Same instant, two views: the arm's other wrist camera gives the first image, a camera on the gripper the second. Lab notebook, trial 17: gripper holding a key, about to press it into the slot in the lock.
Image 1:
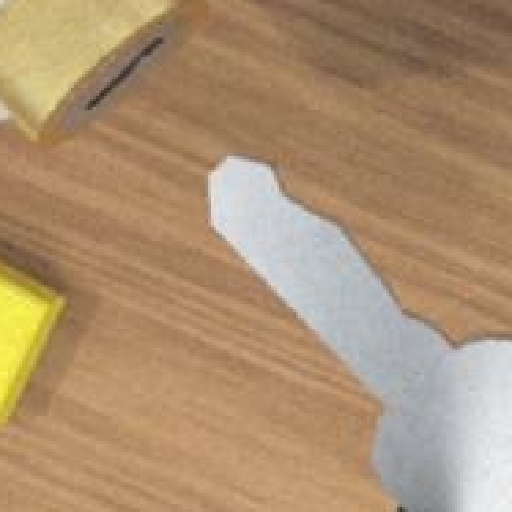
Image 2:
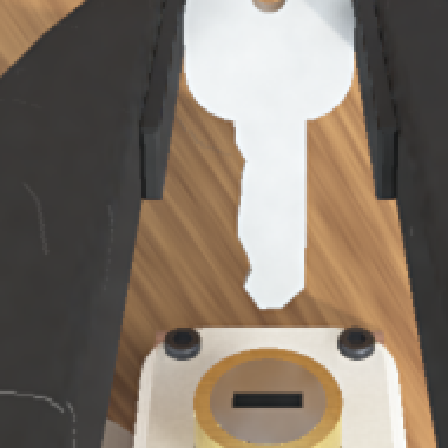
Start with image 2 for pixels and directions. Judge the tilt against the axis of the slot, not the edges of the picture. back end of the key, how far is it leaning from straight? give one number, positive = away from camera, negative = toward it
+10°
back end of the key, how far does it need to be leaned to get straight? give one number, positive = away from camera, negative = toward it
-10°
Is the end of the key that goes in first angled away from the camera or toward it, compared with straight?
toward
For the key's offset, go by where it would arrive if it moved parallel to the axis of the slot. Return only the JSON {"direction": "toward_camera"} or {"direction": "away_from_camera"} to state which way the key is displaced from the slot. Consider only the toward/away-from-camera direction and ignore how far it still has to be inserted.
{"direction": "away_from_camera"}
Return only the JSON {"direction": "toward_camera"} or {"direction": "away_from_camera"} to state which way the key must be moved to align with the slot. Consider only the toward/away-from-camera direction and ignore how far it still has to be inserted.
{"direction": "toward_camera"}
